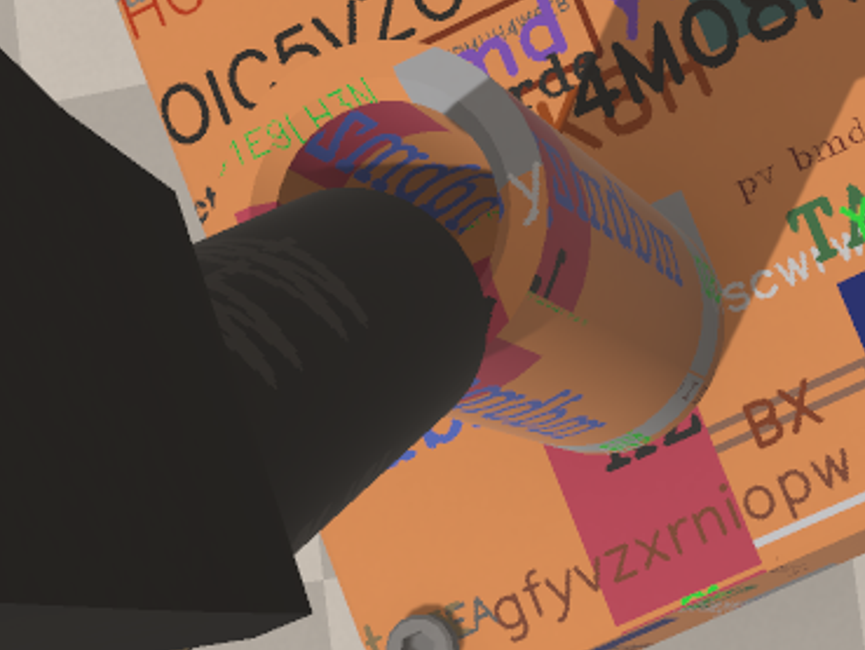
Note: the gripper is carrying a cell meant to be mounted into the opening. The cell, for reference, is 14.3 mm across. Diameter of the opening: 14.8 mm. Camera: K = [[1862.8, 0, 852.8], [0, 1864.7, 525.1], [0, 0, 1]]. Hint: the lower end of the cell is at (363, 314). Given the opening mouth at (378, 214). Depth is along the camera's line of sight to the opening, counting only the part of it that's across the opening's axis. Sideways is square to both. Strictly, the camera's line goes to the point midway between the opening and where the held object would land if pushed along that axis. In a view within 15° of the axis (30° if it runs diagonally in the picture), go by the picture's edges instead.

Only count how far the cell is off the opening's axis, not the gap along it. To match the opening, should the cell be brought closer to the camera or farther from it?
Farther

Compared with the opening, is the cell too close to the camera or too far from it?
Too close

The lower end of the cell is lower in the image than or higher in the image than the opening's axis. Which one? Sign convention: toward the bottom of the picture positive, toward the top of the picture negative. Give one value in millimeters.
+5.7

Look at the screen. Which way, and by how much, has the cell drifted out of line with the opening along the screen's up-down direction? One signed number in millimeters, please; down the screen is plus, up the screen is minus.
+5.7 mm

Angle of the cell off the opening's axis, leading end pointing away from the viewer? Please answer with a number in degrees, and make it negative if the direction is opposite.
+13.0

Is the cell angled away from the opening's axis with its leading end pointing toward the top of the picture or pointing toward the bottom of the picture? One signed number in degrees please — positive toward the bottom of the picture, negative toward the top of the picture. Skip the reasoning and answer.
-17.7

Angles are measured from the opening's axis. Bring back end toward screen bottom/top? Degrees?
Toward screen top, 17.7°

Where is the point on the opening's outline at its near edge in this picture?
(481, 260)

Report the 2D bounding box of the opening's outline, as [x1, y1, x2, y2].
[266, 96, 492, 333]

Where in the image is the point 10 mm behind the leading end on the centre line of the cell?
(299, 356)

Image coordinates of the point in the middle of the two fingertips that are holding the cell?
(43, 497)

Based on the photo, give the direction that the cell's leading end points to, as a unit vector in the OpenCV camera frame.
[0.08, -0.32, 0.94]

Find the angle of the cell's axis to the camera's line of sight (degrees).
22.9

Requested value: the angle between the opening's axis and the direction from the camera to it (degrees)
26.4

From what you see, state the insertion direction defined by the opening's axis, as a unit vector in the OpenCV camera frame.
[0.16, 0.05, 0.99]

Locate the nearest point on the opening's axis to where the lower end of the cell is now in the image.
(309, 179)

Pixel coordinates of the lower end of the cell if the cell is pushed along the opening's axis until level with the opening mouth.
(428, 338)

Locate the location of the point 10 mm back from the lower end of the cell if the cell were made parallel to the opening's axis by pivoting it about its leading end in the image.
(280, 282)
